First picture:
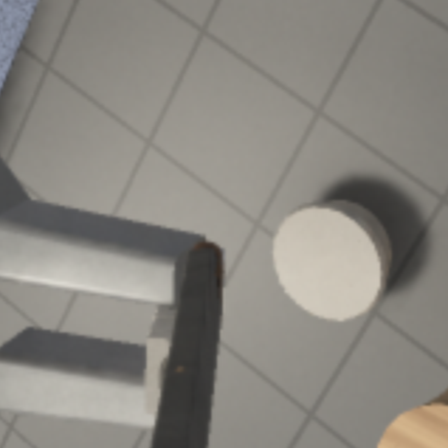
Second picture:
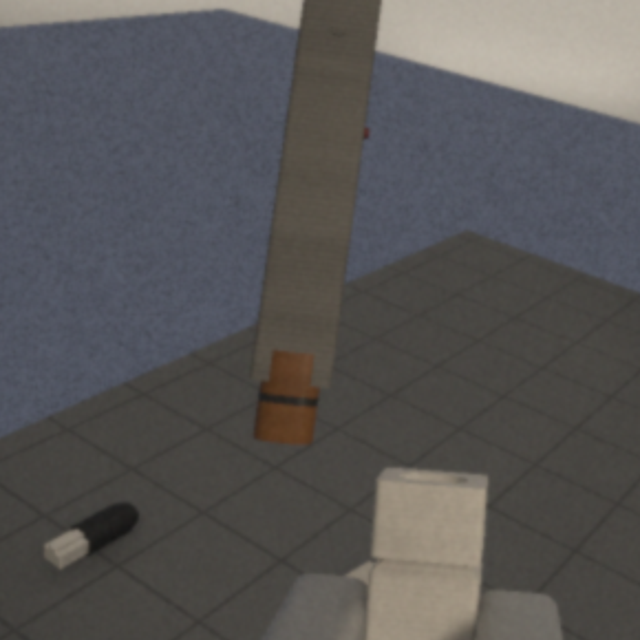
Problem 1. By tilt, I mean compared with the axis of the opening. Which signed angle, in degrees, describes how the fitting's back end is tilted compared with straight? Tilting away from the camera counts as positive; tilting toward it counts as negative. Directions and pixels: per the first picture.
+2°
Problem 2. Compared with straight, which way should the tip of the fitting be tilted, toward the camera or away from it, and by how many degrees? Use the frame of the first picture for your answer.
Away from the camera, 2°
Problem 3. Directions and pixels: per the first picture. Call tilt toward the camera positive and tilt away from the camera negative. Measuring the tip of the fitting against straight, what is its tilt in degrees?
+2°
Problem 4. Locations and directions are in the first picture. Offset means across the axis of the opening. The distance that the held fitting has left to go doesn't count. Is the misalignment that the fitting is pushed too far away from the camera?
No
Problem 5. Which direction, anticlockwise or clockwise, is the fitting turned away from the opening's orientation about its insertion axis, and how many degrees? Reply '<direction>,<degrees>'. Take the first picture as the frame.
anticlockwise,8
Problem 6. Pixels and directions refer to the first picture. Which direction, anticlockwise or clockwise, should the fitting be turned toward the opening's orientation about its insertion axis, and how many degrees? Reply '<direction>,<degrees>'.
clockwise,8
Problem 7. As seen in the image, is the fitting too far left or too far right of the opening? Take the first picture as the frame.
Too far right
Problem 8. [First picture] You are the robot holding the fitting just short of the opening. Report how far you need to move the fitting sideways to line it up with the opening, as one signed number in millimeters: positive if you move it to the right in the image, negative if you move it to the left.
-1 mm
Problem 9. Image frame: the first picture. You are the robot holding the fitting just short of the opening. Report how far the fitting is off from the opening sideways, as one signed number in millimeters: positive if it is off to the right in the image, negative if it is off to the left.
+1 mm
